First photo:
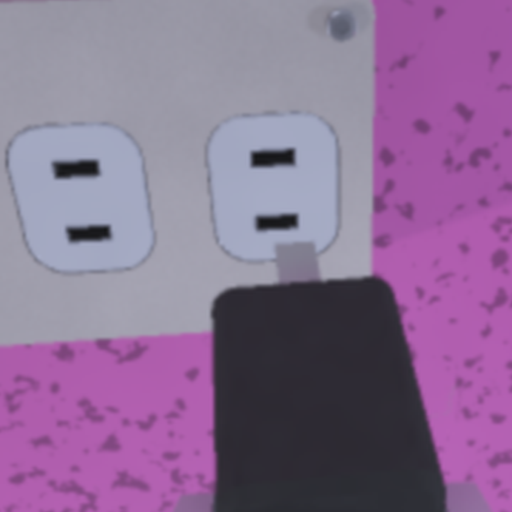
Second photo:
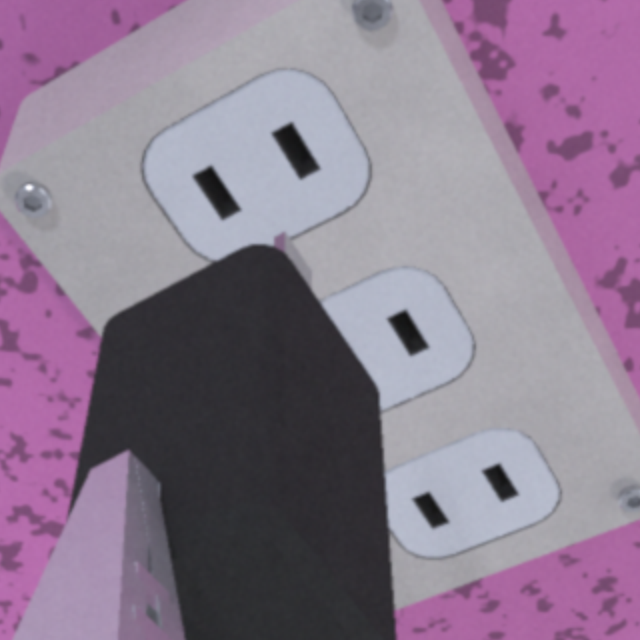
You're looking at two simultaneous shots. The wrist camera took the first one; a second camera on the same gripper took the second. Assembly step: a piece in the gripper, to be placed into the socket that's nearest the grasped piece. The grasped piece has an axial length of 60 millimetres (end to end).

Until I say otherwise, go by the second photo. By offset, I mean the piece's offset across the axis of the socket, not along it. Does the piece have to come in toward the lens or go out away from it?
out
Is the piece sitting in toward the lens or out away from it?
in
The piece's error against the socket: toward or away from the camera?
Toward
